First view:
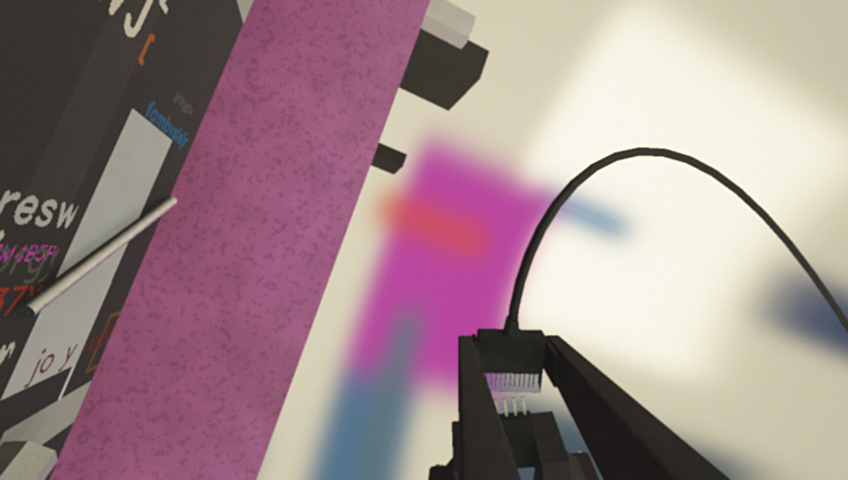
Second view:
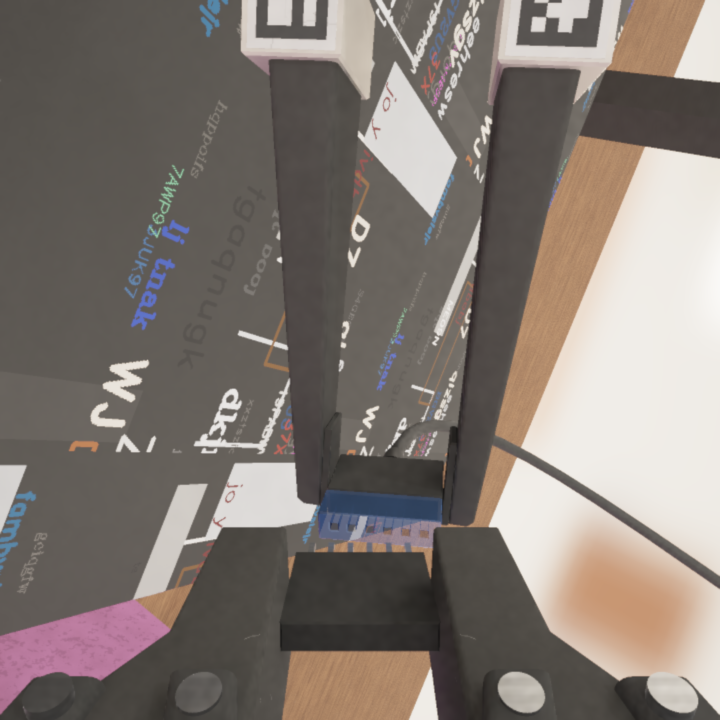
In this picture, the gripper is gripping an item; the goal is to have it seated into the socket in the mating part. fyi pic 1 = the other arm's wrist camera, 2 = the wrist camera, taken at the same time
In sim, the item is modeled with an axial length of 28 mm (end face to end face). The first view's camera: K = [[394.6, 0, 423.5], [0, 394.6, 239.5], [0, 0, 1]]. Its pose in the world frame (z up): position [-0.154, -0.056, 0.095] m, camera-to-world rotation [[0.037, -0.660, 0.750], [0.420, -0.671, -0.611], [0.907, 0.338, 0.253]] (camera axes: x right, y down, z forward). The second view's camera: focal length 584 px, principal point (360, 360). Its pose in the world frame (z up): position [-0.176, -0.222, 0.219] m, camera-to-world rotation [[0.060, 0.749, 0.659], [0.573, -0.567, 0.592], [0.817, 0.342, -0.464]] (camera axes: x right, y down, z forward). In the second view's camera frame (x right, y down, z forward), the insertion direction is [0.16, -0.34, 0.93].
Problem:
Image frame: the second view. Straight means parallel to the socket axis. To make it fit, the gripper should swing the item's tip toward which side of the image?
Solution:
Right
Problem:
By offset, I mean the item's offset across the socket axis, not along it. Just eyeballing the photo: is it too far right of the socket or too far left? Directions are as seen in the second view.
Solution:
It's too far left.
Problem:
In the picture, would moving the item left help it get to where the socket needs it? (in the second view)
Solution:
No
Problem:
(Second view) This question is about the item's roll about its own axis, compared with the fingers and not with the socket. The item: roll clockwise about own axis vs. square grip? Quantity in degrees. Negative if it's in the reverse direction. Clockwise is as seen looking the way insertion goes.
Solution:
0
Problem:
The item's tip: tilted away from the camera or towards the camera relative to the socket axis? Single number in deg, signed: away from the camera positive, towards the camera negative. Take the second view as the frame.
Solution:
14
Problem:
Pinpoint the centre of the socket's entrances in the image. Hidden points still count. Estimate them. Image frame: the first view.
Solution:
(507, 386)
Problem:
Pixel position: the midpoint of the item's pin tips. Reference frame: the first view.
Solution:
(499, 399)
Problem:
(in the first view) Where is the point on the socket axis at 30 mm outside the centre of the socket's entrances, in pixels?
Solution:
(503, 447)
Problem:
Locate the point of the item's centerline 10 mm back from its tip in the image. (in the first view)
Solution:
(503, 423)
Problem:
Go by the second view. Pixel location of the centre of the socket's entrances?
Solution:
(378, 530)
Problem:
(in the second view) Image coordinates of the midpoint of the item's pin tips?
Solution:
(360, 545)
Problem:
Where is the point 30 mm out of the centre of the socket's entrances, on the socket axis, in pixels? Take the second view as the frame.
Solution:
(351, 656)
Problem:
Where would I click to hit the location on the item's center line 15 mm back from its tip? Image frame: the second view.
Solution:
(360, 587)
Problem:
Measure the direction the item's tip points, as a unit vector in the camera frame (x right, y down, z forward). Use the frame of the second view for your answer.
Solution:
[0.00, -0.14, 0.99]
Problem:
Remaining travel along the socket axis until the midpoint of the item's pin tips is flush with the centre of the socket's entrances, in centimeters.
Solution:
0.6 cm
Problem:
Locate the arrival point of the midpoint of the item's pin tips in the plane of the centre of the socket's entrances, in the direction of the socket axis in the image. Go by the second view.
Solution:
(364, 527)
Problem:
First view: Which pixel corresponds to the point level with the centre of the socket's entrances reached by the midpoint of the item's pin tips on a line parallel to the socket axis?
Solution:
(500, 387)
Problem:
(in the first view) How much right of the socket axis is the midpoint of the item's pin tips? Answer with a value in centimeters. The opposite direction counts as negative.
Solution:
-0.3
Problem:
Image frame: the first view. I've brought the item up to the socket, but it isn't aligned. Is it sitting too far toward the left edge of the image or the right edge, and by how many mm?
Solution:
The left edge, 3 mm
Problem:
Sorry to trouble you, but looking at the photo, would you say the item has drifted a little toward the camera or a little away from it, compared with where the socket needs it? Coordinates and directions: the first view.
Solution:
toward
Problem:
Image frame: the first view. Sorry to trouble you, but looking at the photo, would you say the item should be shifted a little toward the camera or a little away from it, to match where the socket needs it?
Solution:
away
